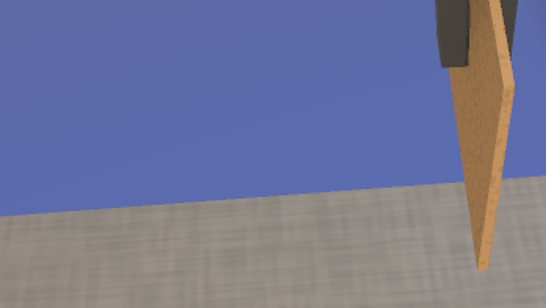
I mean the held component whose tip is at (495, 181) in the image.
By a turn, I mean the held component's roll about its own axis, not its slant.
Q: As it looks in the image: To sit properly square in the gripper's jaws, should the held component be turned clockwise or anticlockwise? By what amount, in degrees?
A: anticlockwise, 4°

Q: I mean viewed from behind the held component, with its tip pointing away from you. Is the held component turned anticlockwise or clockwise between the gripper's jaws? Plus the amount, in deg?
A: anticlockwise, 4°
